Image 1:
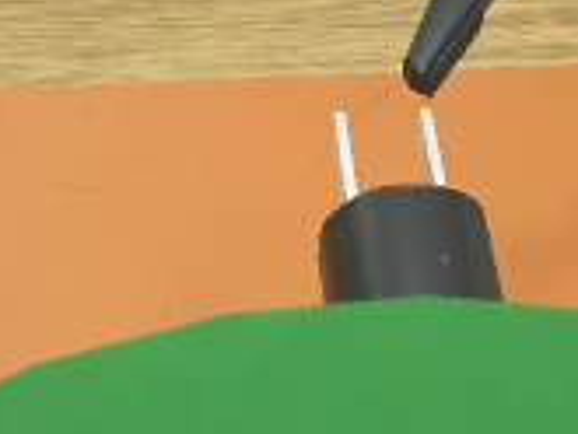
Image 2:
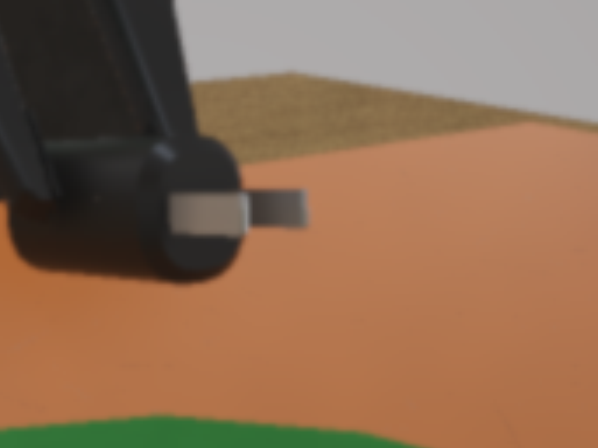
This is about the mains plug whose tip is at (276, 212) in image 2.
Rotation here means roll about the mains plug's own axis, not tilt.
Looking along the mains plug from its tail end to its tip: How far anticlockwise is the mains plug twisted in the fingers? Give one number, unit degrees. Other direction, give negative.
-7

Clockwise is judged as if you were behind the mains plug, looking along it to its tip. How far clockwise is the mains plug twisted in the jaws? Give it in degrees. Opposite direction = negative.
7
